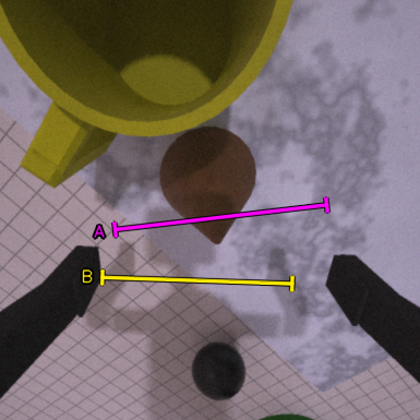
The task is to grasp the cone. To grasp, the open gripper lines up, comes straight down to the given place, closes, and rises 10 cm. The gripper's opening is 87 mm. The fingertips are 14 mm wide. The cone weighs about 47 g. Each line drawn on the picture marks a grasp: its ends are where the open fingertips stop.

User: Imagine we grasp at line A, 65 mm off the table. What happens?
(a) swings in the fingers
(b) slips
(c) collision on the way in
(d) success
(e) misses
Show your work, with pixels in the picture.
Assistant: Open fingertips: (115, 229) and (326, 204)
Way in: clear.
The fingers overlap it by 20 mm from their tips.
Width at the pads: 15 mm
Once gripped, the pads press on it about 20° from head-on.
Weight: about 47 g
Center of mass: (209, 188), 0 mm horizontally from the middle of where it's gripped
The pads can hold that.
Answer: d
